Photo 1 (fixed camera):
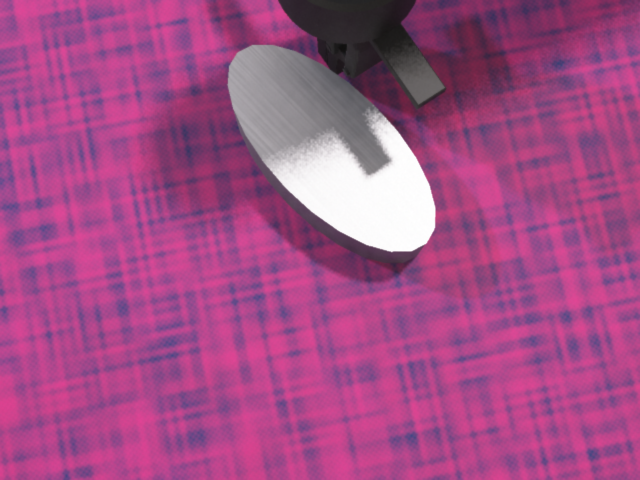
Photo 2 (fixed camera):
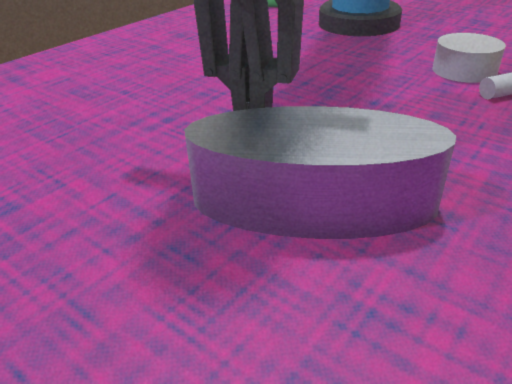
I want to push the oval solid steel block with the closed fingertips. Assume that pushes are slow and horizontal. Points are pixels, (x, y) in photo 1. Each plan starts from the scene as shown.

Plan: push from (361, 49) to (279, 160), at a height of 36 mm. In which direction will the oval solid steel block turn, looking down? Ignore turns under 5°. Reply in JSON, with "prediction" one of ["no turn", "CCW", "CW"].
{"prediction": "CCW"}

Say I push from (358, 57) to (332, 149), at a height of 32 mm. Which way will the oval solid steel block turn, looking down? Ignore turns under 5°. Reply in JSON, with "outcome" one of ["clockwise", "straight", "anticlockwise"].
{"outcome": "straight"}

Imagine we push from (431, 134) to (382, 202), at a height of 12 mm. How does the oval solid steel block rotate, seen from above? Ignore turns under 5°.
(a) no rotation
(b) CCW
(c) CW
c

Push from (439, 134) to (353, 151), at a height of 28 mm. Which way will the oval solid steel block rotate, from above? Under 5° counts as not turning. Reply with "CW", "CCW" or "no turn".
no turn

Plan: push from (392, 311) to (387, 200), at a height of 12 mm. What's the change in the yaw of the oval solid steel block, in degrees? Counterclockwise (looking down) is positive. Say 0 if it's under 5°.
22

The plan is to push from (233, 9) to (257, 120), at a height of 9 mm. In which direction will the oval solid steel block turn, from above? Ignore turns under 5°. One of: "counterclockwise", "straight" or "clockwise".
counterclockwise

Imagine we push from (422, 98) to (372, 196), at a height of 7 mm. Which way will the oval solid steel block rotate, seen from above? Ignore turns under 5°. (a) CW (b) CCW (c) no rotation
a

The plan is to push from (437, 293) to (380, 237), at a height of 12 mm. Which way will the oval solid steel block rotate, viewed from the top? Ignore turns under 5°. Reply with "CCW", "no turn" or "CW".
no turn
